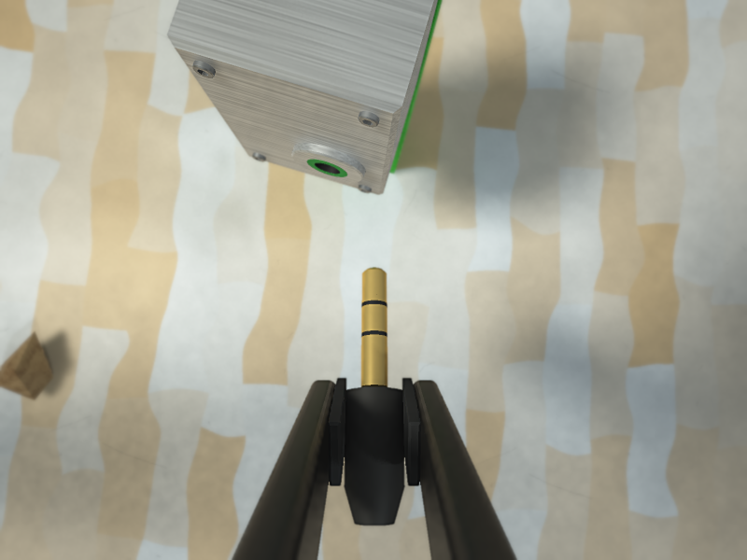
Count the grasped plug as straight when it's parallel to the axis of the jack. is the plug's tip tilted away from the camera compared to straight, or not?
yes
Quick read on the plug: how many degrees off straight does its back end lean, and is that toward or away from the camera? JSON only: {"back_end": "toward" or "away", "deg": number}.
{"back_end": "toward", "deg": 18.4}
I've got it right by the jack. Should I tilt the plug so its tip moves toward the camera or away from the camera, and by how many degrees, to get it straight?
Tip toward the camera, 18.4°
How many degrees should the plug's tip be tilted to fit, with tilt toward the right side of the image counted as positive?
13.9°
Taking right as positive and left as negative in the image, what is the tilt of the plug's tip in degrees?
-13.9°
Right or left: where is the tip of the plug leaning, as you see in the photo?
left
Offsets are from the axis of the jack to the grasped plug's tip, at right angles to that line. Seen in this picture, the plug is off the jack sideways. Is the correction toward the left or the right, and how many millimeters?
Toward the left, 19 mm
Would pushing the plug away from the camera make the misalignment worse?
No
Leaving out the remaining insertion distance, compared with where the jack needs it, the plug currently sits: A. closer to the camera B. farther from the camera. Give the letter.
A
